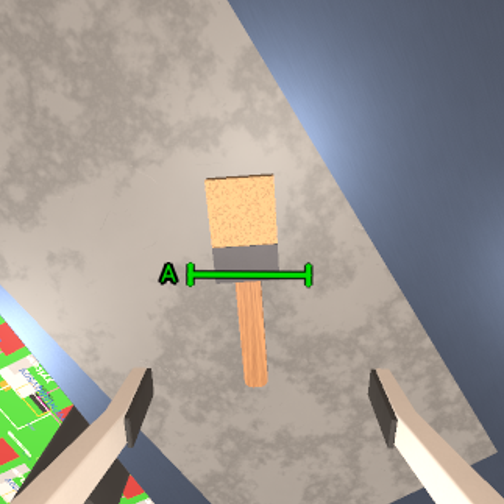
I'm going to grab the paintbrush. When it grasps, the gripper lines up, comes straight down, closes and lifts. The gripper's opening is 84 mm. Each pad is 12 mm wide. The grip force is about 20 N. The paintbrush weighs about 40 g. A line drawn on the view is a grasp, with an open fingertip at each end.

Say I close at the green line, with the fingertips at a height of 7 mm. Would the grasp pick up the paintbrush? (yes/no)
yes
